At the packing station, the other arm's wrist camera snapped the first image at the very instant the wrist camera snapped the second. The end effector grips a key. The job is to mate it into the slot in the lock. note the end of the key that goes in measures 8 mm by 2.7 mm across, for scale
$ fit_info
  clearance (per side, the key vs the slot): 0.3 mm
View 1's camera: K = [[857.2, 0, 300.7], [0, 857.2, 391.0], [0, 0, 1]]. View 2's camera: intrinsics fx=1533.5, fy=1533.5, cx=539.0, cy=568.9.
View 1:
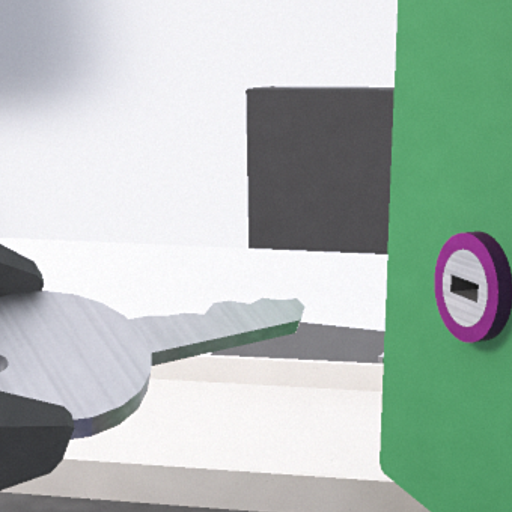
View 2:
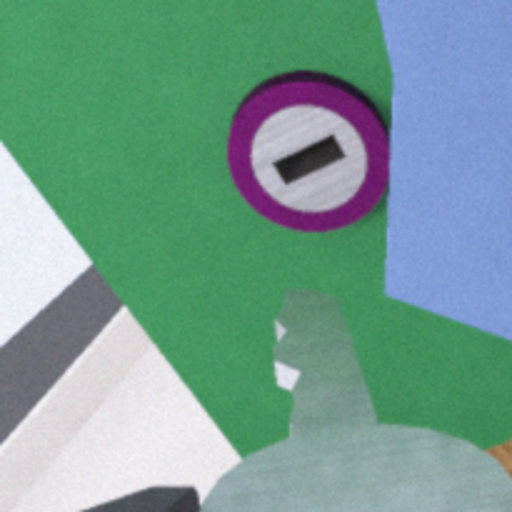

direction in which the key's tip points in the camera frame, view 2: [-0.25, -0.59, 0.77]
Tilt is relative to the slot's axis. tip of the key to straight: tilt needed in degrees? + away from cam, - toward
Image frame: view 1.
-11°
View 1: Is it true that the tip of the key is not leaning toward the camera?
Yes
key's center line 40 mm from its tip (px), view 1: [70, 357]
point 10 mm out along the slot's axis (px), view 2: [304, 198]
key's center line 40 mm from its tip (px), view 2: [356, 509]
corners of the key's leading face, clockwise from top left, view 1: [297, 297], [305, 306], [301, 319], [293, 310]
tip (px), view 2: [297, 301]
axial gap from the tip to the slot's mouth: 33.4 mm
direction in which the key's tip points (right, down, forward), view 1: [0.80, -0.22, 0.55]
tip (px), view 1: [299, 308]
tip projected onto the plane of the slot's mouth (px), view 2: [313, 157]
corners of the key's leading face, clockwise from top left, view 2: [284, 291], [307, 288], [309, 311], [287, 314]
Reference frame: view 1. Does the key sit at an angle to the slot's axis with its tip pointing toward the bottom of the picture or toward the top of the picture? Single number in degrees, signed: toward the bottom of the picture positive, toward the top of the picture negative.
-4
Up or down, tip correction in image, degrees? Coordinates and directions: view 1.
Down 4°
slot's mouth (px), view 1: [464, 288]
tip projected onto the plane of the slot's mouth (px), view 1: [466, 289]
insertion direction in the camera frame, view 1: [0.91, -0.14, 0.39]
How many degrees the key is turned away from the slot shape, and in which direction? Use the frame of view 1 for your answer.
25° clockwise
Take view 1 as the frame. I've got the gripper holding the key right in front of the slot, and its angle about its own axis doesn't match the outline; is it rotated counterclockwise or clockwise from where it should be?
It's rotated 25° clockwise from where it should be.
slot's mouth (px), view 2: [309, 159]
